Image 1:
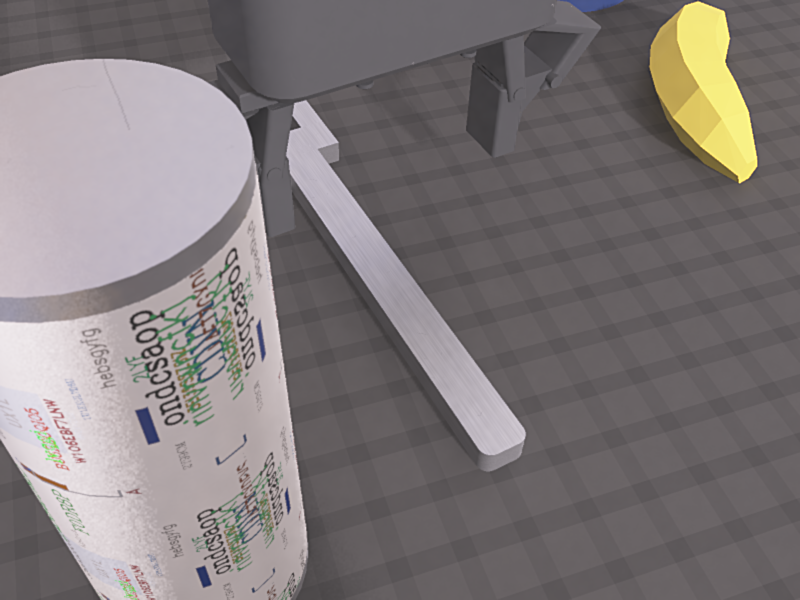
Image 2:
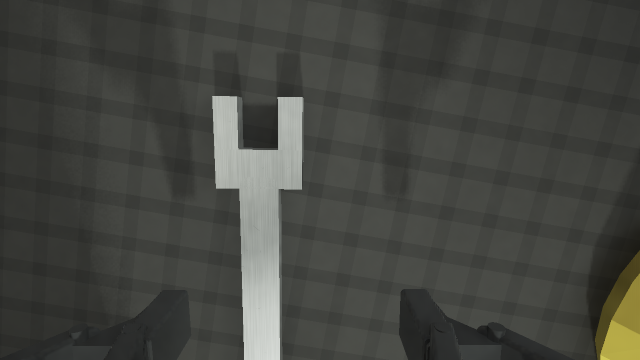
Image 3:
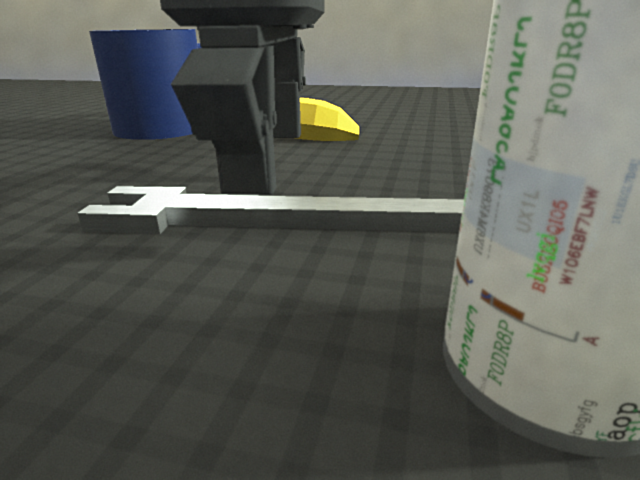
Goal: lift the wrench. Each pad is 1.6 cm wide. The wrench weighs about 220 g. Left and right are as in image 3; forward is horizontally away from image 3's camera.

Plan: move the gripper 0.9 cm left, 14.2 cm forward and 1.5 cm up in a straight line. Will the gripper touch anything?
No
